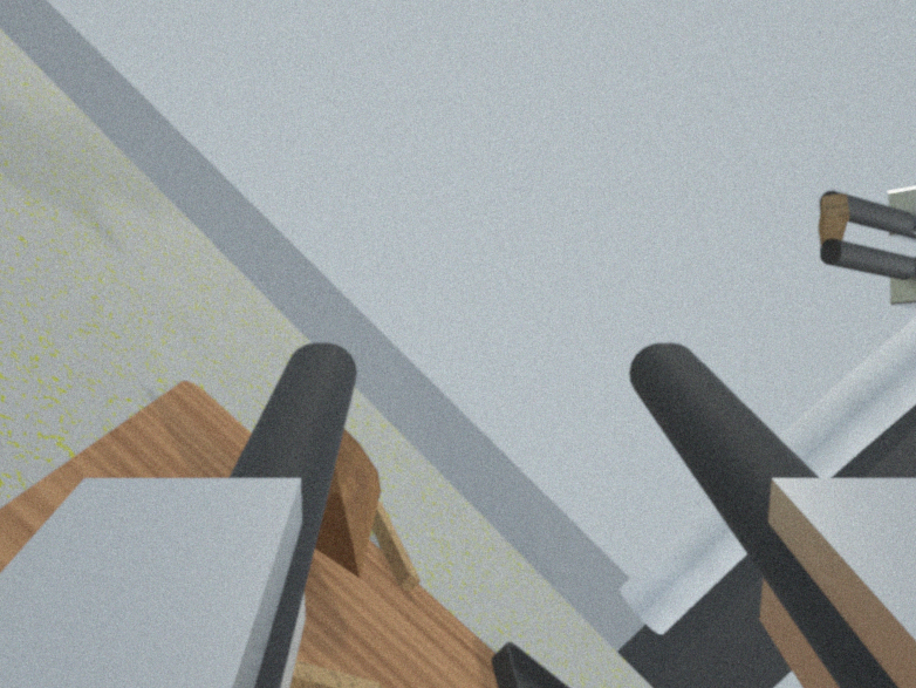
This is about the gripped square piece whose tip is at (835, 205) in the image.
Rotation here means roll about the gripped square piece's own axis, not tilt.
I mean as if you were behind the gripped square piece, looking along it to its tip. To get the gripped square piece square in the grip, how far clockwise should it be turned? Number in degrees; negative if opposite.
-7

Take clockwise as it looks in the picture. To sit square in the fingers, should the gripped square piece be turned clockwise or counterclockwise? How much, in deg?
clockwise, 7°

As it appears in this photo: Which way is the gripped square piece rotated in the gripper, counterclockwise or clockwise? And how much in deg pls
counterclockwise, 7°
